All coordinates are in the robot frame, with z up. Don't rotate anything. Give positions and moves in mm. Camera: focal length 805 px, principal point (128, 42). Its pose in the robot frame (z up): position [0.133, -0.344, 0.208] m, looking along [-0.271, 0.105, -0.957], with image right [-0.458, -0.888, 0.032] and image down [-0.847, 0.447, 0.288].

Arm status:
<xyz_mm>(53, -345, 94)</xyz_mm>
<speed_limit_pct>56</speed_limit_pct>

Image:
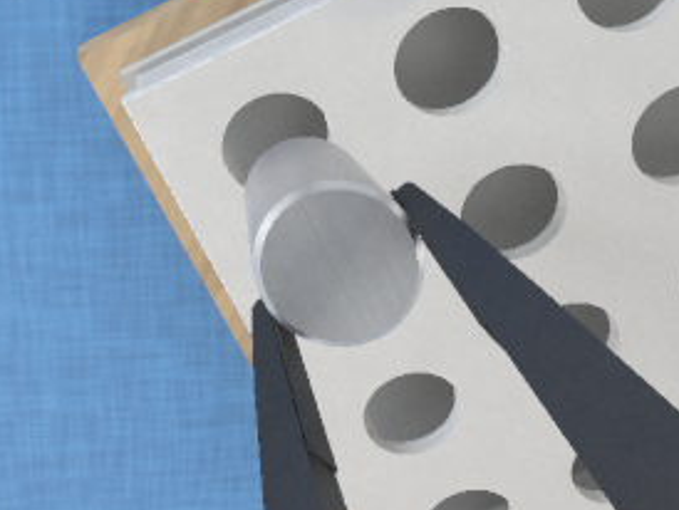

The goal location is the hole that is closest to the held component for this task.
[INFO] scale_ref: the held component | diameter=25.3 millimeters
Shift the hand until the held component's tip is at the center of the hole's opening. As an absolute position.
(54, -345, 69)
